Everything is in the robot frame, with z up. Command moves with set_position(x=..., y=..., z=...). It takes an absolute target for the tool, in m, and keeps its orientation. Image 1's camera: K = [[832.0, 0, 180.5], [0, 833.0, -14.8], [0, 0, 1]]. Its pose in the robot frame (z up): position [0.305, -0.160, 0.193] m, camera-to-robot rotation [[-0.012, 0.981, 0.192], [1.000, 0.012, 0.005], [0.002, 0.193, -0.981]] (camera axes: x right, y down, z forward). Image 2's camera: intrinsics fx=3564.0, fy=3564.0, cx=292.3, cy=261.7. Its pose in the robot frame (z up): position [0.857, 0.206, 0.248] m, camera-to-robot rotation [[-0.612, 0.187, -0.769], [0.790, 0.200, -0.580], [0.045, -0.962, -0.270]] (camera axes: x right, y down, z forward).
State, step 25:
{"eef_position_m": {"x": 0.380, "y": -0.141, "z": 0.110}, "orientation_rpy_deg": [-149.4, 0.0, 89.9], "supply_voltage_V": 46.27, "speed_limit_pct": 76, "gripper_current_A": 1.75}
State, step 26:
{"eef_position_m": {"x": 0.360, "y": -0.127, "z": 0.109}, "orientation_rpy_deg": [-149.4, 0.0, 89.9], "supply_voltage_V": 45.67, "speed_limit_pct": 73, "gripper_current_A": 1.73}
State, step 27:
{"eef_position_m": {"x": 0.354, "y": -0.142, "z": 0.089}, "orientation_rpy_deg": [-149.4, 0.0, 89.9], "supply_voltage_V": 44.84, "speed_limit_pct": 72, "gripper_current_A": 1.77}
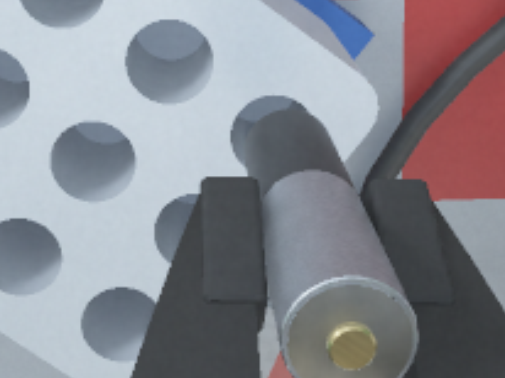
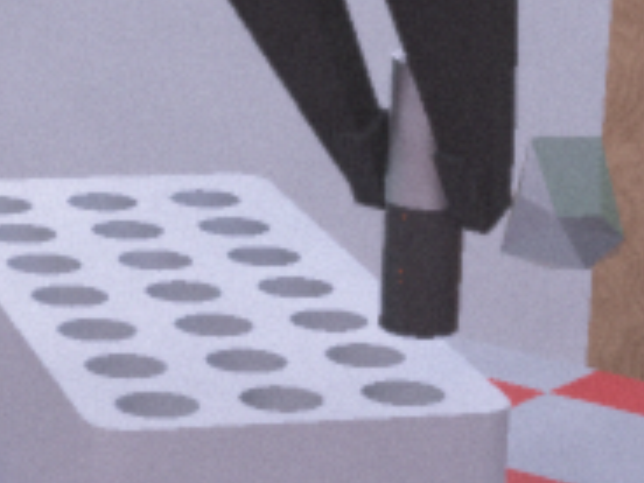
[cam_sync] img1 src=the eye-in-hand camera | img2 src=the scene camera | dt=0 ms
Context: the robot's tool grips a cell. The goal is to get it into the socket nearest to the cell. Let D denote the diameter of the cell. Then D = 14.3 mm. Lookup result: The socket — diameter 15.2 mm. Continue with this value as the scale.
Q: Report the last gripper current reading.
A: 1.77 A

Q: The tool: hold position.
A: set_position(x=0.354, y=-0.142, z=0.089)

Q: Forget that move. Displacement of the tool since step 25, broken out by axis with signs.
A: {"x": -0.026, "y": -0.001, "z": -0.021}

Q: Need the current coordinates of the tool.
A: {"x": 0.354, "y": -0.142, "z": 0.089}

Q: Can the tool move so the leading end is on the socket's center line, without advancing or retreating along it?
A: set_position(x=0.356, y=-0.143, z=0.089)
